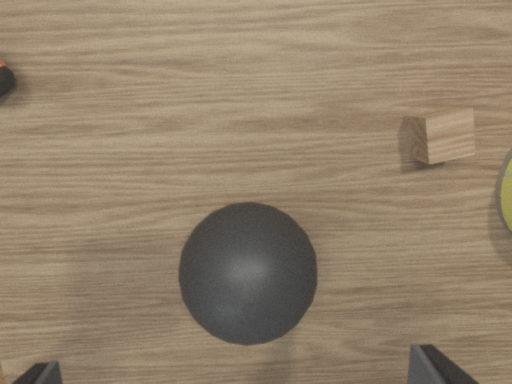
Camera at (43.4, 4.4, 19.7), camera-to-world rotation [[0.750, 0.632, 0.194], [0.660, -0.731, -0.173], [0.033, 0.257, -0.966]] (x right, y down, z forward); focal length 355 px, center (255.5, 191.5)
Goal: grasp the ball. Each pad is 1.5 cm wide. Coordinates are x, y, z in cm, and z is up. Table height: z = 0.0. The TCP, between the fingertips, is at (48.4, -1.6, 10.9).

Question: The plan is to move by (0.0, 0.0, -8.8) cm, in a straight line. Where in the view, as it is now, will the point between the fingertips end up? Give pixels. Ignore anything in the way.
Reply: (240, 249)

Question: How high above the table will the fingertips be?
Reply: 2.1 cm

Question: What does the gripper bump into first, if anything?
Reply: Nothing

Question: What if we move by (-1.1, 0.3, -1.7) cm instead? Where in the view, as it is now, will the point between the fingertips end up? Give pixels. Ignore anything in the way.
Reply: (217, 310)

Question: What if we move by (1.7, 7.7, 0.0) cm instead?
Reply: (475, 220)

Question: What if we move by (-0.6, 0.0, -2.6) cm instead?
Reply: (225, 308)

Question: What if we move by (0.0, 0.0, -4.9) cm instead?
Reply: (239, 286)

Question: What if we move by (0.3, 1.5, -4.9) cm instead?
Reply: (268, 265)

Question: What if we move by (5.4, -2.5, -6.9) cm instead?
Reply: (285, 358)
